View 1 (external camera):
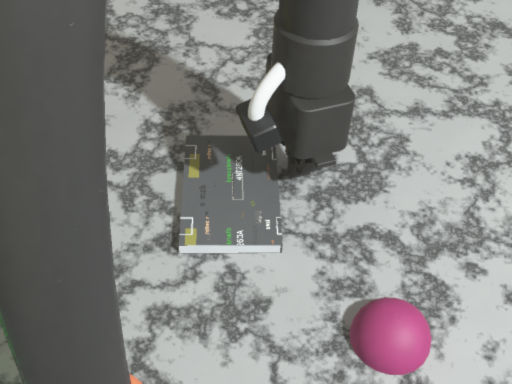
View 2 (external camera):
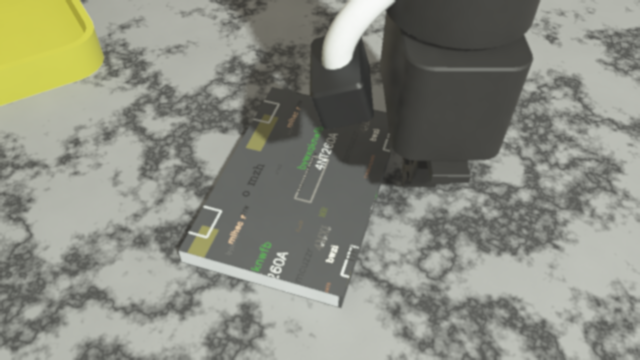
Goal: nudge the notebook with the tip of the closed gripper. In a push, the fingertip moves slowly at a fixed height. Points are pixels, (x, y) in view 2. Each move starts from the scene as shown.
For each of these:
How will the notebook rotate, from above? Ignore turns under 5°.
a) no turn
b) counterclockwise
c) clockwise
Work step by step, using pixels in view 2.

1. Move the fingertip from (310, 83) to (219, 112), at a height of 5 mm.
Center of mass: (301, 182)
Looking along the push, its line passes 84 mm right of the center of mass.
Pushing on the right turns it counterclockwise.
Answer: b

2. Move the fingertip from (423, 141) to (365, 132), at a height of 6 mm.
Center of mass: (301, 182)
Looking along the push, its line passes 53 mm right of the center of mass.
Pushing on the right turns it counterclockwise.
Answer: b

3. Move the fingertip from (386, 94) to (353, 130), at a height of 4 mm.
Center of mass: (301, 182)
Looking along the push, its line passes 1 mm left of the center of mass.
That leaves almost no lever to turn it.
Answer: a

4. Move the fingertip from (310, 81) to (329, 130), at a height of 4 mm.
Center of mass: (301, 182)
Looking along the push, its line passes 30 mm left of the center of mass.
Pushing on the left turns it clockwise.
Answer: c

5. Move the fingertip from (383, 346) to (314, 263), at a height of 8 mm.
Center of mass: (301, 182)
Looking along the push, its line passes 28 mm left of the center of mass.
Pushing on the left turns it clockwise.
Answer: c
